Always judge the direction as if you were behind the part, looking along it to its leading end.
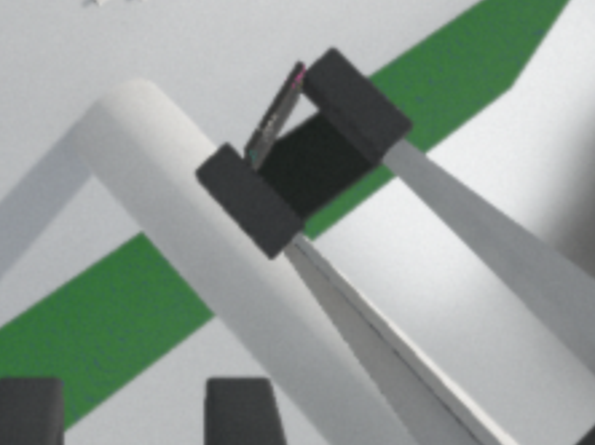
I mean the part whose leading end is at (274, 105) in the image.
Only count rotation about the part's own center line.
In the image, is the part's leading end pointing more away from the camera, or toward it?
Toward

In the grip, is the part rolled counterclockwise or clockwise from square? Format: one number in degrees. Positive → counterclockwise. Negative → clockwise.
-16
